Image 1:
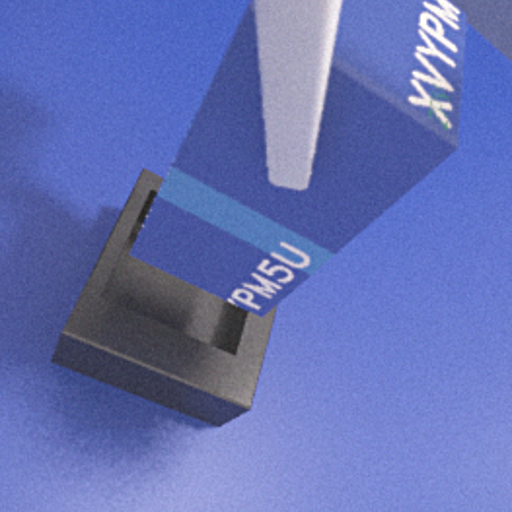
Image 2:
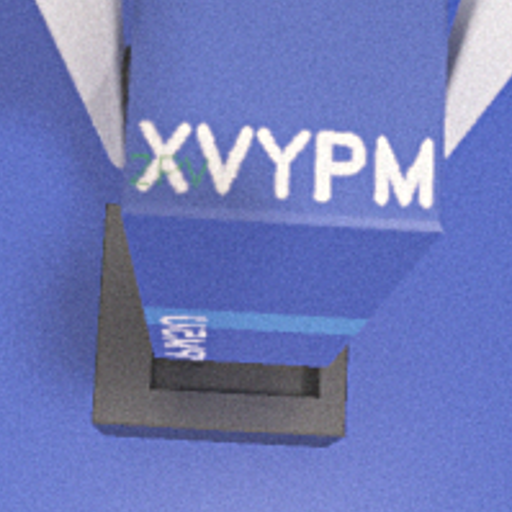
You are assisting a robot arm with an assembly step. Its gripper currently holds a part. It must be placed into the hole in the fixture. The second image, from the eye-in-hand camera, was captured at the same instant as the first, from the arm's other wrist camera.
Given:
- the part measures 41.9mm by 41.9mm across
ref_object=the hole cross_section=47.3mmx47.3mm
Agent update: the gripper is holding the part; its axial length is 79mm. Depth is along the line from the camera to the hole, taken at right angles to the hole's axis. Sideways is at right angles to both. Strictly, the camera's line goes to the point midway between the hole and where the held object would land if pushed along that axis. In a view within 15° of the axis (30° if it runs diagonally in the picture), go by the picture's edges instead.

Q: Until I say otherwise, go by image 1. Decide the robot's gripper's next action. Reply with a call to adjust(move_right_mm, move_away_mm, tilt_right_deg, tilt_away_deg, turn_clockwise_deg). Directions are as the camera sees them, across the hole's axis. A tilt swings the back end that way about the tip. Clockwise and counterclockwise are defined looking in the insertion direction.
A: adjust(0.3, 0.1, 0, 0, 0)
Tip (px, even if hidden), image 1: (217, 234)
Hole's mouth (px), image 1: (192, 270)
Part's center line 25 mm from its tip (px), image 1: (251, 186)
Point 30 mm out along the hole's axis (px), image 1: (225, 224)
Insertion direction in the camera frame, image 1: [-0.44, 0.36, 0.82]
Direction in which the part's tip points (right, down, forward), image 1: [-0.44, 0.36, 0.82]
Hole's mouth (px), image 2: (238, 310)
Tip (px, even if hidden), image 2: (245, 279)
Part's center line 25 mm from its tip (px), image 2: (254, 237)
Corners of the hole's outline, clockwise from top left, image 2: (159, 224), (325, 233), (319, 398), (149, 389)
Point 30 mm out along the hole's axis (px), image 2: (247, 271)
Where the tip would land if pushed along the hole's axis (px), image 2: (238, 309)
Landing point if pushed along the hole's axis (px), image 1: (191, 269)
